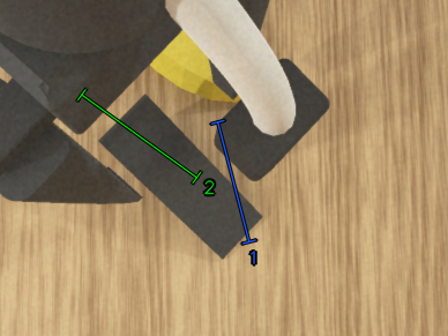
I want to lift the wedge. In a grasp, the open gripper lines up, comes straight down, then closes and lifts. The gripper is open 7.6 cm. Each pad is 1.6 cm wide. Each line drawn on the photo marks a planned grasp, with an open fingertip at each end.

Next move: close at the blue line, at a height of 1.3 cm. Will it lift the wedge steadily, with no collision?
No.
